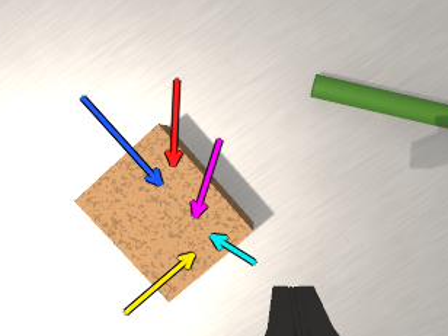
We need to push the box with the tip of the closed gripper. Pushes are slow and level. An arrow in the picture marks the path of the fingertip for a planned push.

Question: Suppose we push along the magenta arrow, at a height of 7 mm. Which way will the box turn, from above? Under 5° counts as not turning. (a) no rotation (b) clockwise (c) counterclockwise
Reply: b
